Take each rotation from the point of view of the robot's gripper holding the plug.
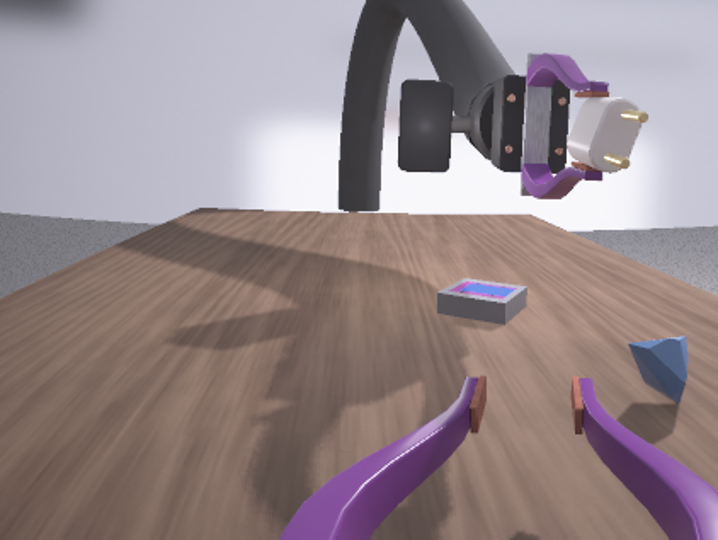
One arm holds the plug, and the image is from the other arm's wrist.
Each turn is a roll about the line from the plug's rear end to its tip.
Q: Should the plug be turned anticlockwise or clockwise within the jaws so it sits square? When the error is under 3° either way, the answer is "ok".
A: clockwise

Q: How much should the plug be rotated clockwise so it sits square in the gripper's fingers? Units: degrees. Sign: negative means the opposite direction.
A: 19
